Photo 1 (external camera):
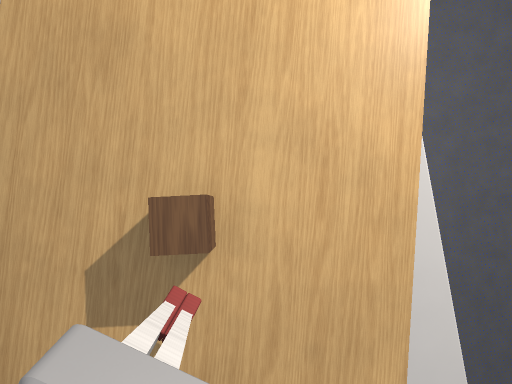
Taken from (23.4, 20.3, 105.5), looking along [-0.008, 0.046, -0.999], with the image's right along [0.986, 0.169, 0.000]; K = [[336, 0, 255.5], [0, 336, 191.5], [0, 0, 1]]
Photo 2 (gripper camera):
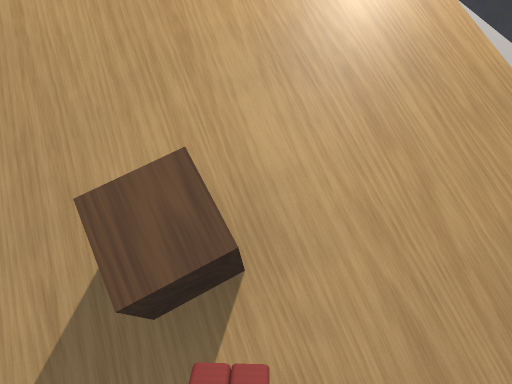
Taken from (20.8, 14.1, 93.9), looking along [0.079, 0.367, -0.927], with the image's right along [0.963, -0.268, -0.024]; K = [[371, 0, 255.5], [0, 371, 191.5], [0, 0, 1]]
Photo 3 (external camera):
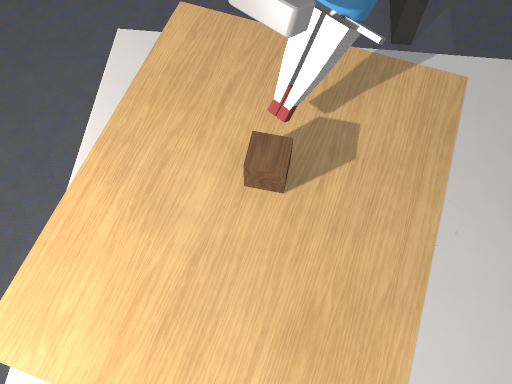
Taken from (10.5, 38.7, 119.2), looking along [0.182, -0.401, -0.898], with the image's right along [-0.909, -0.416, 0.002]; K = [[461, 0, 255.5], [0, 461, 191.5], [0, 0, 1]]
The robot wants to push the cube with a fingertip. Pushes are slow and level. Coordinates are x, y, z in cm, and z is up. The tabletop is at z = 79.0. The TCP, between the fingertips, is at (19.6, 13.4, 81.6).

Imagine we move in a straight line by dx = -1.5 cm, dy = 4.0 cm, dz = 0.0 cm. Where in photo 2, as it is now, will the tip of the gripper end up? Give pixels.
(158, 261)

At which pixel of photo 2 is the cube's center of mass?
(168, 238)

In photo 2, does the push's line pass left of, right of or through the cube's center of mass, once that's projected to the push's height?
Left of it

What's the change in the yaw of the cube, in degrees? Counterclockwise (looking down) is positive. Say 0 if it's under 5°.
-29
